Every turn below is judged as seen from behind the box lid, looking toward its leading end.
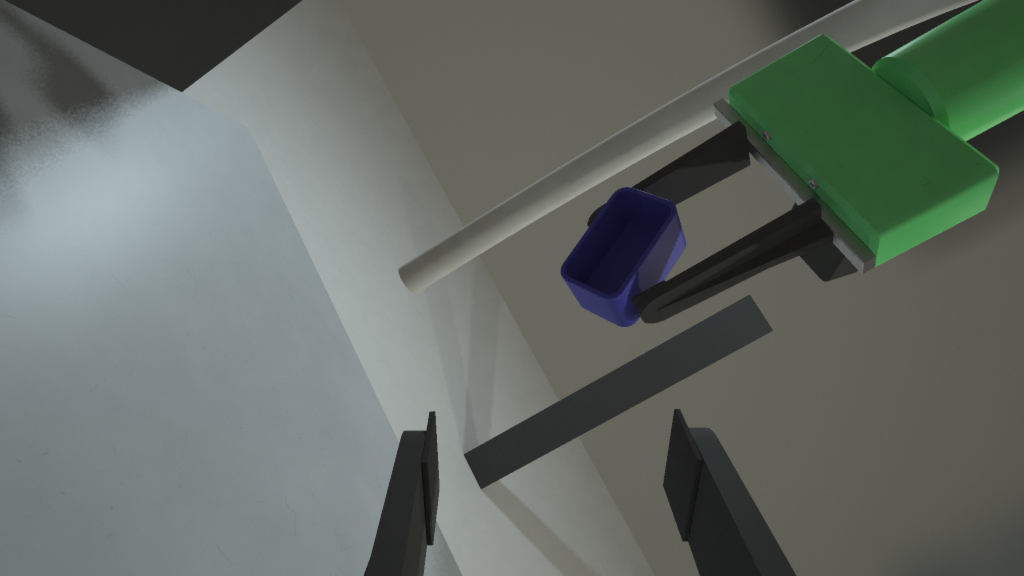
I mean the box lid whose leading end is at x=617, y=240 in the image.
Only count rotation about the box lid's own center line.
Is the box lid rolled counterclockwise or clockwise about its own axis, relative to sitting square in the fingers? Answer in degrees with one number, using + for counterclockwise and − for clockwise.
-31
